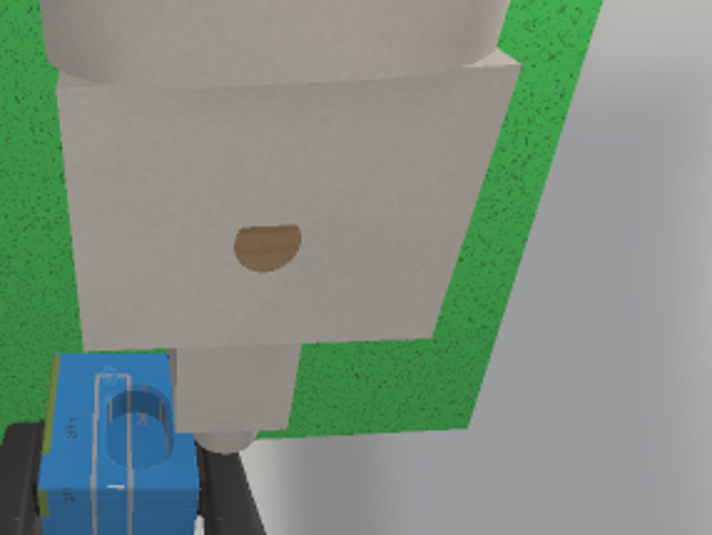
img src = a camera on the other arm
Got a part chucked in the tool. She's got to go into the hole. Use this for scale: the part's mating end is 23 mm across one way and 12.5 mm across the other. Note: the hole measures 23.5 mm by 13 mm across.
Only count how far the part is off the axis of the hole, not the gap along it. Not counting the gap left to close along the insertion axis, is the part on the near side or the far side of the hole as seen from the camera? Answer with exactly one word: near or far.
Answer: near
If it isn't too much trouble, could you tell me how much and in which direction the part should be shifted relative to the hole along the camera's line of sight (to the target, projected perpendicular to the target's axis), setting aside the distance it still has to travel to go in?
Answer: 1.6 mm away from the camera
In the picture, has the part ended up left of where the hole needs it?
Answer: No
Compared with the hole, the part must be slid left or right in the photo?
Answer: Left
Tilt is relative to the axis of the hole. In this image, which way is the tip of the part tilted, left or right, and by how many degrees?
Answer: Right, 2.7 degrees
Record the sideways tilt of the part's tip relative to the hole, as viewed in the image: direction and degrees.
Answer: Right, 2.7°
